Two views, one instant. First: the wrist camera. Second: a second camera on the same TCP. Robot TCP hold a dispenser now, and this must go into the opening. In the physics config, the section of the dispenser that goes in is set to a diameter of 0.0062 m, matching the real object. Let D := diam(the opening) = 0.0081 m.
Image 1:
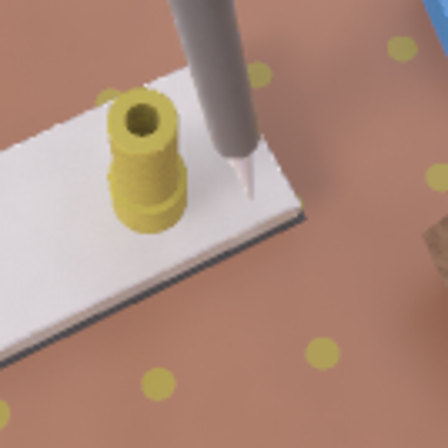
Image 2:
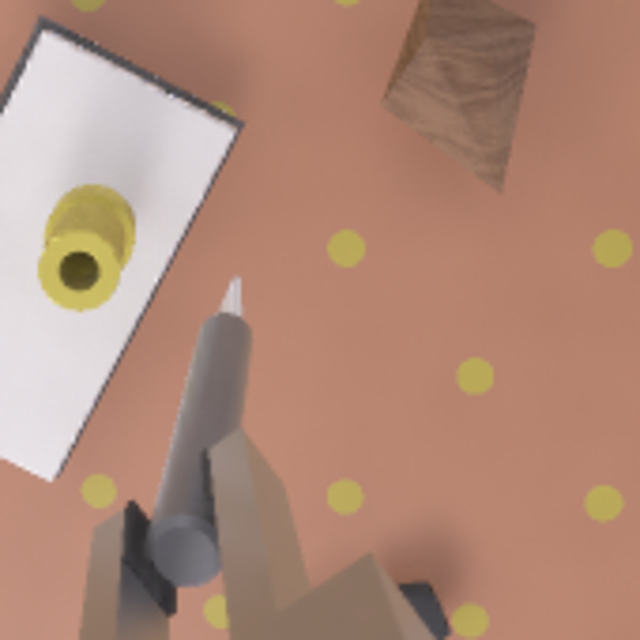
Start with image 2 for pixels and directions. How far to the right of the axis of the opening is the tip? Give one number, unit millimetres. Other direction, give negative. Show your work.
Tip at [236, 279], opening at [79, 271]
Gap along the axis ≈ 1.2 mm
Pushed straight in, it lands at [236, 277]
Its miss has a component of 157.5 px to the right
Scale that way ≈ 5.13 px/mm
Offset = 157.5 / 5.13 = 30.7 mm
So: 30.7
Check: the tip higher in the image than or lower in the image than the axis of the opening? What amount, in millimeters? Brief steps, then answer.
Tip at [236, 279], opening at [79, 271]
Gap along the axis ≈ 1.2 mm
Pushed straight in, it lands at [236, 277]
Its miss has a component of 6.1 px toward the bottom of the picture
Scale that way ≈ 5.04 px/mm
Offset = 6.1 / 5.04 = 1.2 mm
So: Lower, 1.2 mm
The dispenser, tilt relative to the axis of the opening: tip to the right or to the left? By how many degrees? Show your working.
Tip at [236, 279]
50 mm back along its center line: [220, 365]
If it were straight, that would be at [253, 341]
The difference has a component of 32.9 px to the left
At about 6.31 px/mm, that's 32.9 / 6.31 = 5.2 mm
Its tail end leans asin(5.2 / 50) = 6° that way, so its tip points to the right
So: Right, 6 degrees
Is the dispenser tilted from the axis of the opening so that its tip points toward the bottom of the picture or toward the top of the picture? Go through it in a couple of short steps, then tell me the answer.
Tip at [236, 279]
50 mm back along its center line: [220, 365]
If it were straight, that would be at [253, 341]
The difference has a component of 24.3 px toward the bottom of the picture
At about 6.11 px/mm, that's 24.3 / 6.11 = 4.0 mm
Its tail end leans asin(4.0 / 50) = 5° that way, so its tip points toward the top of the picture
So: Up
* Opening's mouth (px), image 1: [142, 119]
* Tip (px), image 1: [251, 198]
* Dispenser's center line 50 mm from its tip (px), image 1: [229, 109]
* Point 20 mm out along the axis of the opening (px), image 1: [138, 82]
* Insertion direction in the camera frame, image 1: [0.00, 0.33, 0.94]
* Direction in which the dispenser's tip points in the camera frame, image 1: [0.13, 0.33, 0.94]
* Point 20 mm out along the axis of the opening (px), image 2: [72, 292]
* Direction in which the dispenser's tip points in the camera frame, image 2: [0.11, -0.29, 0.95]
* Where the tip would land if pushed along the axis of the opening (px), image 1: [251, 200]
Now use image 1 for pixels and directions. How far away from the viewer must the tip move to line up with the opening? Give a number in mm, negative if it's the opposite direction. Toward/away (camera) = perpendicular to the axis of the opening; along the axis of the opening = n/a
18.6
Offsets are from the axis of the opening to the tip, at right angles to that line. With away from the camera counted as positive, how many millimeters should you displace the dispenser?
18.6 mm
